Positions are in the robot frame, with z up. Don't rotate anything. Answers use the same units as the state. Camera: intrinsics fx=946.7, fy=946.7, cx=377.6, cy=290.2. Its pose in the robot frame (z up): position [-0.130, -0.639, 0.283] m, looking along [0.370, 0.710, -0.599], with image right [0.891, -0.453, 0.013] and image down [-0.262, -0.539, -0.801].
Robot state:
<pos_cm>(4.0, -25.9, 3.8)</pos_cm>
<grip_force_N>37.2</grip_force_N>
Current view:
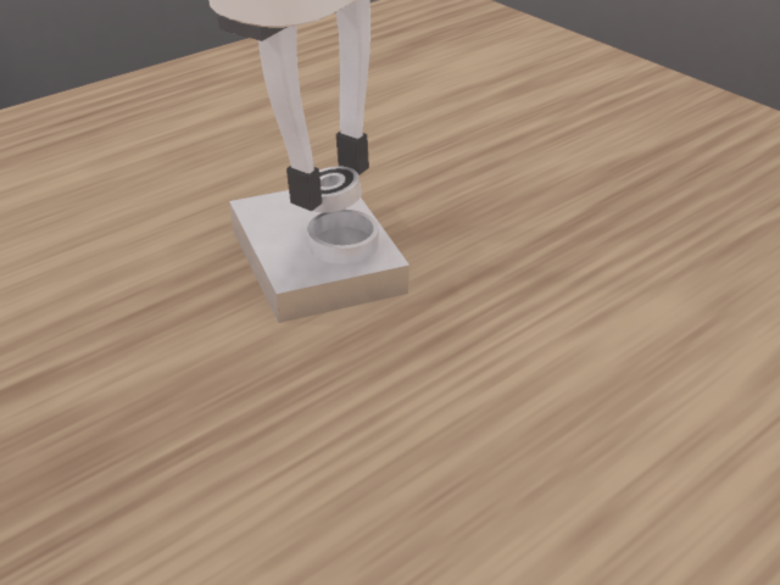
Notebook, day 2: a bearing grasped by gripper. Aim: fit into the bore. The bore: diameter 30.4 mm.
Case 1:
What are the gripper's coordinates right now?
(4.0, -25.9, 3.8)
